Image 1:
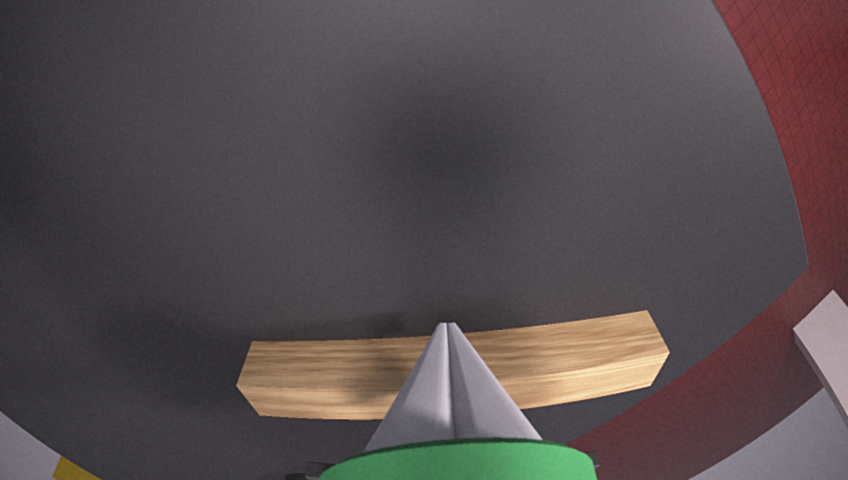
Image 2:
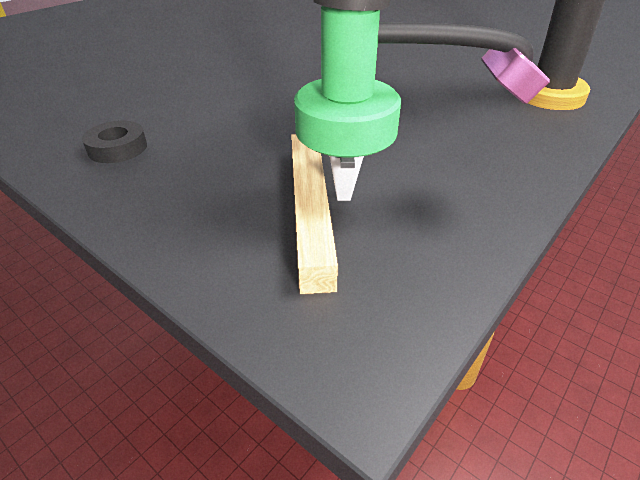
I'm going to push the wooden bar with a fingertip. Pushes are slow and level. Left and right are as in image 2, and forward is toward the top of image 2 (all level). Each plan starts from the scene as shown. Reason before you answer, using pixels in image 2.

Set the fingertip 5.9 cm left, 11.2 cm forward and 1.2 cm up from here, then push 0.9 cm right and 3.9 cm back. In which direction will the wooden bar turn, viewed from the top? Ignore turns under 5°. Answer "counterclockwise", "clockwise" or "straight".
Center of mass: (310, 200)
Path: (286, 131) to (293, 149)
The line of the push goes through the center of mass.
That leaves almost no lever to turn it.
Answer: straight

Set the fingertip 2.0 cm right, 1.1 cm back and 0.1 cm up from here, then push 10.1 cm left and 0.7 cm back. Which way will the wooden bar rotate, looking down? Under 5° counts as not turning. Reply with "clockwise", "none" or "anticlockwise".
Center of mass: (310, 200)
Path: (366, 204) to (254, 210)
Looking along the push, its line passes 1.1 cm left of the center of mass.
Pushing on the left turns it clockwise.
Answer: clockwise

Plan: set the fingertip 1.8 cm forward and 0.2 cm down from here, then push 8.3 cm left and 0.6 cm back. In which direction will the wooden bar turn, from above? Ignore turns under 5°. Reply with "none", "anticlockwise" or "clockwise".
Center of mass: (310, 200)
Path: (343, 189) to (256, 193)
Looking along the push, its line passes 2.0 cm right of the center of mass.
Pushing on the right turns it counterclockwise.
Answer: anticlockwise

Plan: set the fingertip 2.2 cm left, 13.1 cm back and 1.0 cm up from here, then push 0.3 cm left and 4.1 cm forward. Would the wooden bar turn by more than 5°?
Center of mass: (310, 200)
Path: (320, 297) to (316, 257)
The line of the push goes through the center of mass.
That leaves almost no lever to turn it.
Answer: No

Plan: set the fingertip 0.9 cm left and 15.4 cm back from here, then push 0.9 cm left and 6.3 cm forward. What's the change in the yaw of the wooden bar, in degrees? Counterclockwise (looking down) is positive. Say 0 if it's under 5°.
Center of mass: (310, 200)
Path: (339, 332) to (324, 267)
The line of the push goes through the center of mass.
That leaves almost no lever to turn it.
Answer: 0

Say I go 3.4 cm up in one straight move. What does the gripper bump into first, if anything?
Path of the gripper's tip: (343, 199) to (344, 168)
Height above the table: 1.2 cm to 4.6 cm
Nothing is in the way.
Answer: Nothing
